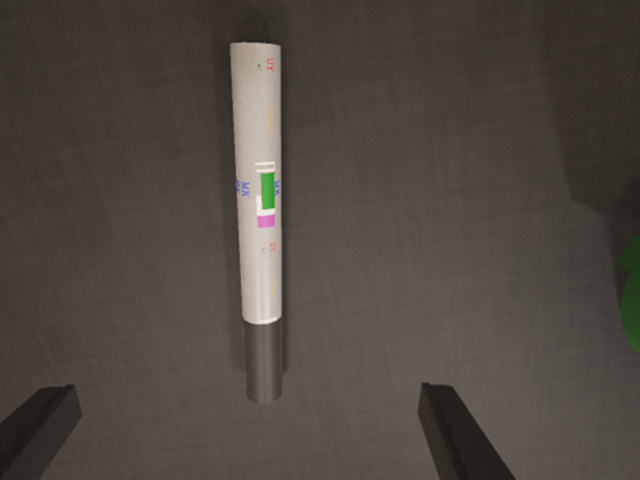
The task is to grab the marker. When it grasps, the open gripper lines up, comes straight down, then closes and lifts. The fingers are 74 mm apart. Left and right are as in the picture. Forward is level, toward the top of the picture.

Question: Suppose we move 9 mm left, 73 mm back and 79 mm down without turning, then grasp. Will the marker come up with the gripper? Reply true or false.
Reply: false
